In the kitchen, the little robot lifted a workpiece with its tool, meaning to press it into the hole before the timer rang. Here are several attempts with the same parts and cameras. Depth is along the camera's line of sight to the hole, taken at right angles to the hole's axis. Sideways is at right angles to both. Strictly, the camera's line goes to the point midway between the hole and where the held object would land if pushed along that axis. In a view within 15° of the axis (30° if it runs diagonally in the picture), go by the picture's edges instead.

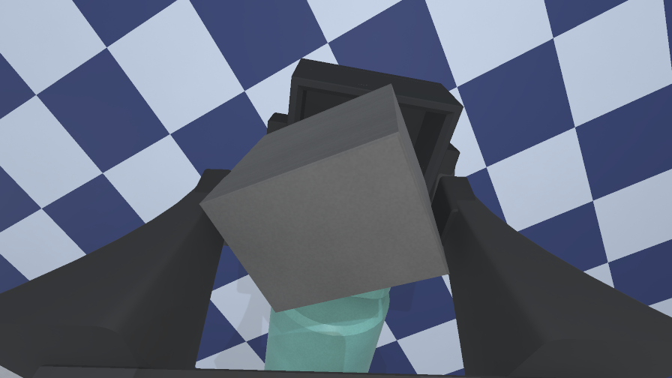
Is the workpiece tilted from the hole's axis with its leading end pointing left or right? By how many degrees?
Right, 5.7°
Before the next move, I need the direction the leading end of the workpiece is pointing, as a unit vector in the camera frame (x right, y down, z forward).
[0.12, -0.47, 0.87]

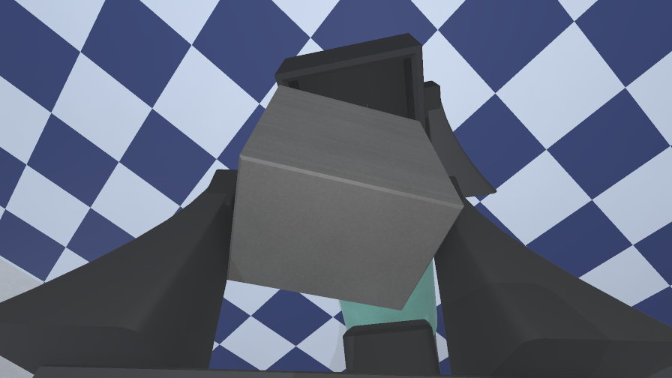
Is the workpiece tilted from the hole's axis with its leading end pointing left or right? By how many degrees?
0.0°
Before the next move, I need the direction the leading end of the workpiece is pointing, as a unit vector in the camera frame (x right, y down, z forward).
[0.01, -0.55, 0.83]

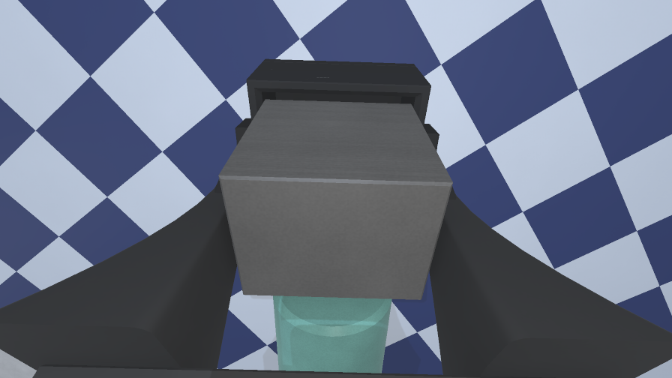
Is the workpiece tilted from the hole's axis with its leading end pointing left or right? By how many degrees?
0.0°
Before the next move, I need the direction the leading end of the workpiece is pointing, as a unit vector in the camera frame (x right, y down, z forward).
[0.01, -0.55, 0.83]

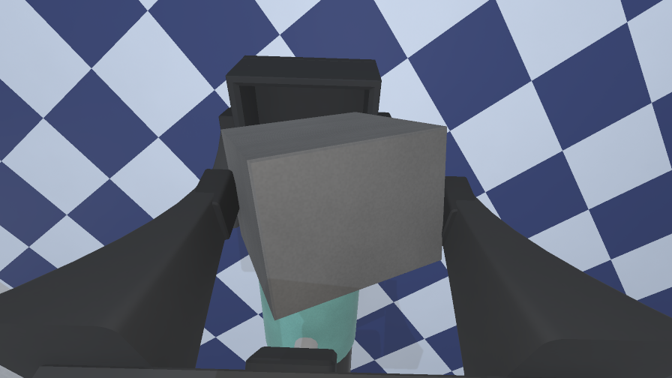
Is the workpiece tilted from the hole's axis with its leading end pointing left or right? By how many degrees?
Left, 20.5°
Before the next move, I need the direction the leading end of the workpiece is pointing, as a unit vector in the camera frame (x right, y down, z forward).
[-0.42, -0.28, 0.87]

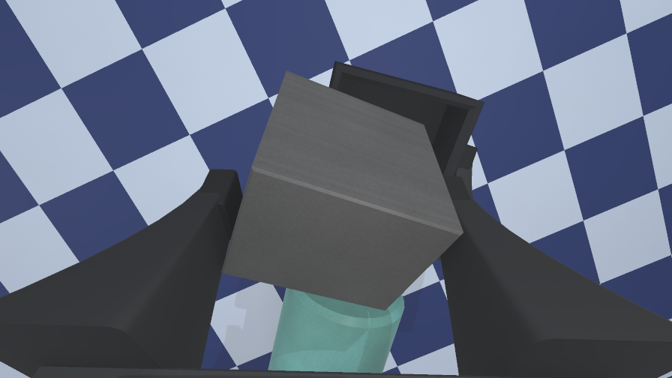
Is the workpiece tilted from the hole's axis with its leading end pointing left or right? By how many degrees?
Right, 9.6°
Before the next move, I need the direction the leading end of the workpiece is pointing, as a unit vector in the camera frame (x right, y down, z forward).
[0.02, -0.65, 0.76]

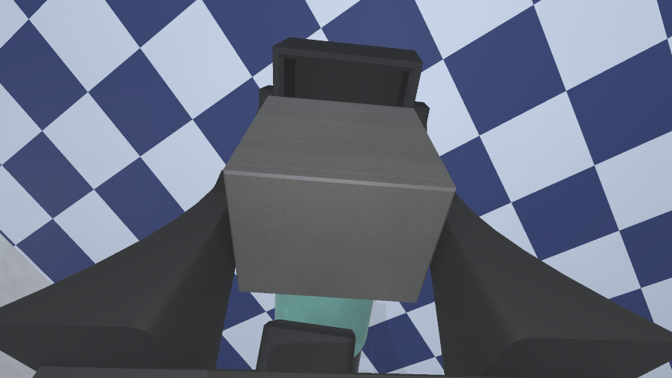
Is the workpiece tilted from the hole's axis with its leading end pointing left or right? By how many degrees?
Left, 5.1°
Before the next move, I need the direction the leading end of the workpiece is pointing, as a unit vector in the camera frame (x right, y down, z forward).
[0.01, -0.55, 0.83]

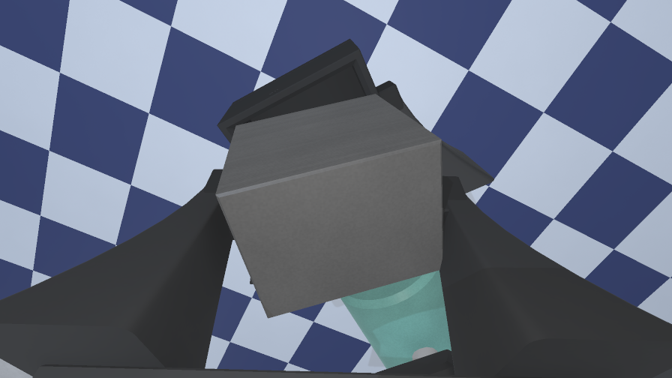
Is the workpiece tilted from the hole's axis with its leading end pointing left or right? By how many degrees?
Left, 6.7°
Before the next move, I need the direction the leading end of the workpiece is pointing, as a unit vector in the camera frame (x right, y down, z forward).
[-0.19, -0.46, 0.87]

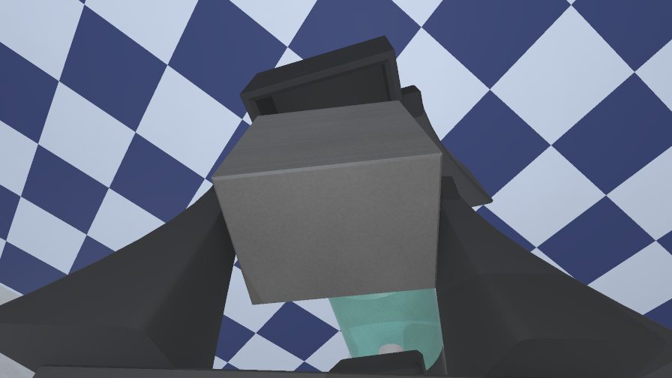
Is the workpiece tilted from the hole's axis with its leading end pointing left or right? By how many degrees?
Left, 1.3°
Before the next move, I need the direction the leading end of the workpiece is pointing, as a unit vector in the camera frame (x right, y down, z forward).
[-0.02, -0.46, 0.89]
